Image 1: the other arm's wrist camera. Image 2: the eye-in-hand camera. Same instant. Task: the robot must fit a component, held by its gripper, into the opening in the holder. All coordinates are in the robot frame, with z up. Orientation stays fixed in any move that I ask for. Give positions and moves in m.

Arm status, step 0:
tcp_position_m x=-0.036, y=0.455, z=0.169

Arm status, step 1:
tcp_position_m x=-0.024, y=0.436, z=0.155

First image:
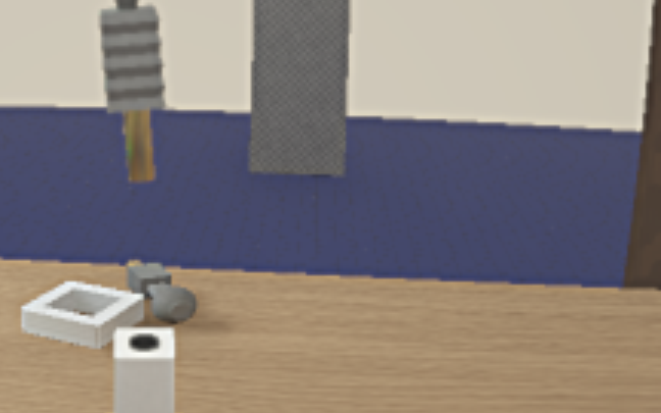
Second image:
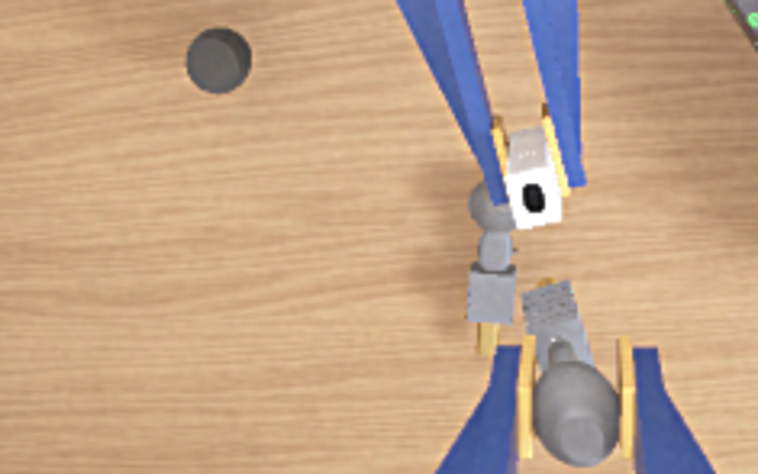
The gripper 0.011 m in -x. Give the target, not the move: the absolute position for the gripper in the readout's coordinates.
x=-0.035, y=0.436, z=0.155
